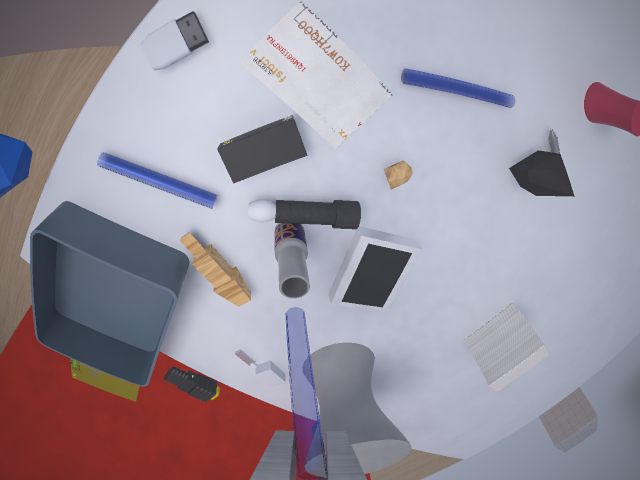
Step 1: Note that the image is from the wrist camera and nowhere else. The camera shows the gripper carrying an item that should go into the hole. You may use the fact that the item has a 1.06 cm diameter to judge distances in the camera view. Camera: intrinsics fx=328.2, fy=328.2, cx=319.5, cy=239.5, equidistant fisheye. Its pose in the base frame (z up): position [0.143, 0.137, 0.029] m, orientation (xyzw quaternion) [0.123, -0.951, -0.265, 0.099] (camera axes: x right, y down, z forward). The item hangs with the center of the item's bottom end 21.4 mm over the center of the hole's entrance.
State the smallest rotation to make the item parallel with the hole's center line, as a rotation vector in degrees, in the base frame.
[-5, -2, 0]
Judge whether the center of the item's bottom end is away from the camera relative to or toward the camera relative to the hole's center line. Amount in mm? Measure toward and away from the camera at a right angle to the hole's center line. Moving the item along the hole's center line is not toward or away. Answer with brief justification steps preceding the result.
Tip at [295, 314], hole at [294, 287]
Gap along the axis ≈ 21.4 mm
Pushed straight in, it lands at [292, 289]
Its miss has a component of 1.2 px away from the camera
Scale that way ≈ 1.29 px/mm
Offset = 1.2 / 1.29 = 0.9 mm
Answer: 0.9 mm away
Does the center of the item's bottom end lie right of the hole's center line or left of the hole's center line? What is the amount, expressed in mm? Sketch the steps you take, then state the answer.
Tip at [295, 314], hole at [294, 287]
Gap along the axis ≈ 21.4 mm
Pushed straight in, it lands at [292, 289]
Its miss has a component of 2.0 px left
Scale that way ≈ 1.7 px/mm
Offset = 2.0 / 1.7 = 1.2 mm
Answer: 1.2 mm left
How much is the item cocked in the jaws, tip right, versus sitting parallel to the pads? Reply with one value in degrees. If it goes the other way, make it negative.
-7
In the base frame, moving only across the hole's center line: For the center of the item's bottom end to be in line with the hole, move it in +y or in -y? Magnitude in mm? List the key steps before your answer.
Move right ≈ 1.2 mm, along [-0.95, -0.31, 0.00]
Move away from the camera ≈ -0.9 mm, along [-0.31, 0.95, 0.00]
y: 1.2 × -0.31 + -0.9 × 0.95 = -1.2 mm
Answer: 1.2 mm -y
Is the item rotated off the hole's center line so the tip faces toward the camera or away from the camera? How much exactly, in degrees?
5 deg away
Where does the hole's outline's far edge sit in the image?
[295, 297]
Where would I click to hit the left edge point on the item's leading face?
[285, 315]
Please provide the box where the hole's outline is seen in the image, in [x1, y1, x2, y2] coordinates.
[281, 277, 307, 297]
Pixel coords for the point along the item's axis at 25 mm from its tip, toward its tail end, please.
[298, 347]
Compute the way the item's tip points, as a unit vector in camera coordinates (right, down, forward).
[-0.12, -0.45, 0.88]
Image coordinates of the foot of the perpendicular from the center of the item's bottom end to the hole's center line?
[297, 313]
